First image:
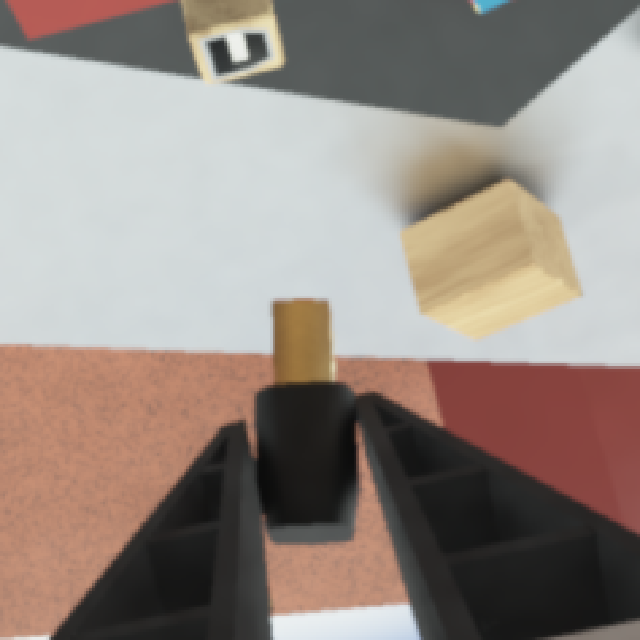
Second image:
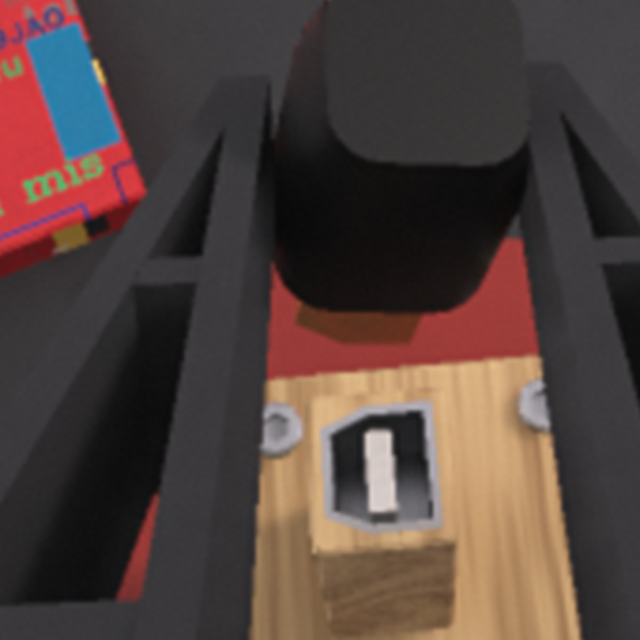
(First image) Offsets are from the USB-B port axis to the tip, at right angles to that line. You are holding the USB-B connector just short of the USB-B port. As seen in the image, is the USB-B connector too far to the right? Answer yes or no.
Yes
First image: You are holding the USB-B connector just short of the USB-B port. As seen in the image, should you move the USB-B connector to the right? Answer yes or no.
No
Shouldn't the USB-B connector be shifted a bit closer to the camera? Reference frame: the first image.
Yes
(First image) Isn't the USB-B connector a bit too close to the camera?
No
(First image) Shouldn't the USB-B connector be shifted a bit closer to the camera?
Yes
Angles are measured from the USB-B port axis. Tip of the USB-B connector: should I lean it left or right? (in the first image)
Left.
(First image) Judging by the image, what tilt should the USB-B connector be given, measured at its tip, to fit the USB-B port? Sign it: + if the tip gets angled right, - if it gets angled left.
-9.8°
